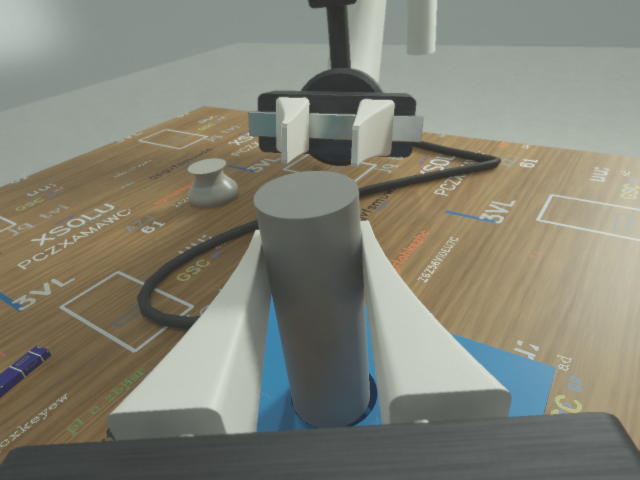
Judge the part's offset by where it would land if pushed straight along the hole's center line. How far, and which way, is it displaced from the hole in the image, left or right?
1.1 mm left
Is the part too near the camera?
Yes
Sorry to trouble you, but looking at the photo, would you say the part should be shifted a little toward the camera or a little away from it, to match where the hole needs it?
away
